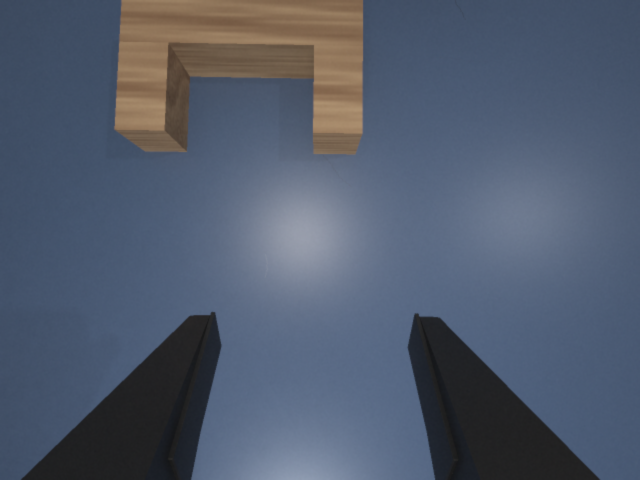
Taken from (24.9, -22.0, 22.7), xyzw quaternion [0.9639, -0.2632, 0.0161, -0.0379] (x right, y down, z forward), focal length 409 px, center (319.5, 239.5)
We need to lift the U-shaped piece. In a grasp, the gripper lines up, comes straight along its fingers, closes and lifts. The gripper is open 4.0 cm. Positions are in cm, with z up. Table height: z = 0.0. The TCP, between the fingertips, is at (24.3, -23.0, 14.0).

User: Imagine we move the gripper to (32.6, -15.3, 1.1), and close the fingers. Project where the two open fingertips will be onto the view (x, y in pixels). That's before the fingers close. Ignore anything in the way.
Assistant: (338, 96) and (411, 97)

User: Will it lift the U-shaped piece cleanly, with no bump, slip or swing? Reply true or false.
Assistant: false

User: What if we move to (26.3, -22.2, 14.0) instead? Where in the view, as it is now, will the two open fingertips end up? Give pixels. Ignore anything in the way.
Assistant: (283, 247) and (471, 249)

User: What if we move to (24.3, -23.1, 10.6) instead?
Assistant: (248, 315) and (384, 316)
